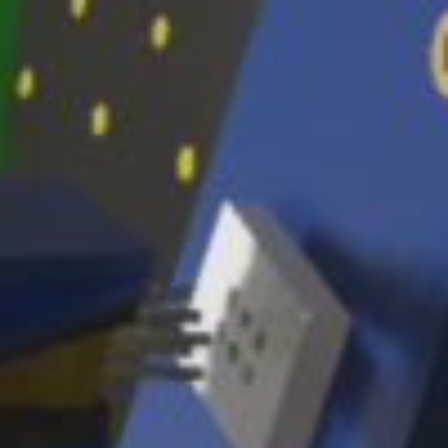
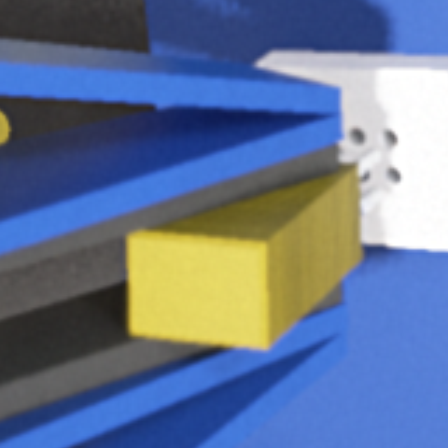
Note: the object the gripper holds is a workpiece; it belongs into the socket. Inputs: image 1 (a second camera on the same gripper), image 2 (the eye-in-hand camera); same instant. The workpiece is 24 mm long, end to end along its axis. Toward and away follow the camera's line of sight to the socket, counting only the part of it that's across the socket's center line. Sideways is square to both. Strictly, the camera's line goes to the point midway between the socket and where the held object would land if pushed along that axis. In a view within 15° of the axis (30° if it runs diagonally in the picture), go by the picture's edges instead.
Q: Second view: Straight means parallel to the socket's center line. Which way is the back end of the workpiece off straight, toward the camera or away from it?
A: Toward the camera, by 6.7°.
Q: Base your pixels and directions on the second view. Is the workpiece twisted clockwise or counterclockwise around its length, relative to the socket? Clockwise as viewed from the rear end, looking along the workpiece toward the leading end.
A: Clockwise
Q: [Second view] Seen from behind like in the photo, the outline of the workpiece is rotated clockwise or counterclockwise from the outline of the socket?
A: clockwise
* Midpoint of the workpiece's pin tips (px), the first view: x=195, y=333
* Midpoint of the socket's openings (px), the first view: x=238, y=335
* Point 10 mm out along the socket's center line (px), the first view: x=103, y=323
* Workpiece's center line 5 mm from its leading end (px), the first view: x=124, y=329
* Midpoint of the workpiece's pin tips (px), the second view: x=337, y=172
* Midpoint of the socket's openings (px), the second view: x=357, y=156
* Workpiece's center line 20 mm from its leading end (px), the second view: x=222, y=268
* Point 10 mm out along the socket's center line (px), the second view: x=294, y=211
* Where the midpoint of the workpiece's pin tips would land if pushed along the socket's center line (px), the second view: x=357, y=155
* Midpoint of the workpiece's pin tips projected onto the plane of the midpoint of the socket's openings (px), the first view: x=238, y=337
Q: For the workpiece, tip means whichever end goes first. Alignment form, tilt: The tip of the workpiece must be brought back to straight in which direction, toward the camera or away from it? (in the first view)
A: The tip must be brought back 6.5° away from the camera.
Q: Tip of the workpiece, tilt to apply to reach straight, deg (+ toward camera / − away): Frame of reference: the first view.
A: -6.5°
